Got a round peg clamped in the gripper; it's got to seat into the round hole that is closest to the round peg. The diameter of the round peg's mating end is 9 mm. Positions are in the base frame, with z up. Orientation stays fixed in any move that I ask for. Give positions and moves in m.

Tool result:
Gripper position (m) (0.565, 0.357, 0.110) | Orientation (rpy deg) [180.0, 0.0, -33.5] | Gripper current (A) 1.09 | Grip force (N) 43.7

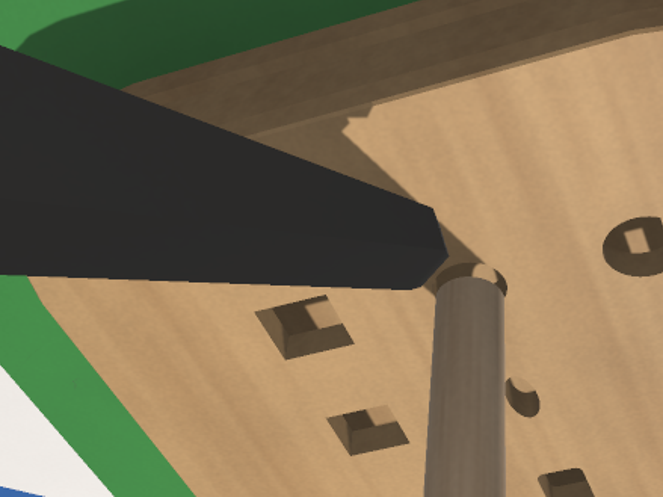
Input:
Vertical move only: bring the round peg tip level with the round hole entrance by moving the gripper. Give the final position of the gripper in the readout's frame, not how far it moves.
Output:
(0.565, 0.357, 0.108)
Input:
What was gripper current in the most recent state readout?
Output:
1.09 A
